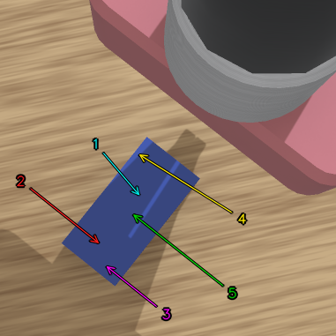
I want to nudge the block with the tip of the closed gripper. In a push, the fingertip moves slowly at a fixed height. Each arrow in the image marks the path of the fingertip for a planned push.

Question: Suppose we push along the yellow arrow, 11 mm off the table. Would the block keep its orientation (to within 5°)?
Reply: No.

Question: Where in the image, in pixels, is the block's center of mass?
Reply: (131, 212)

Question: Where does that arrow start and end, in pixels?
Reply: From (231, 212) to (140, 155)
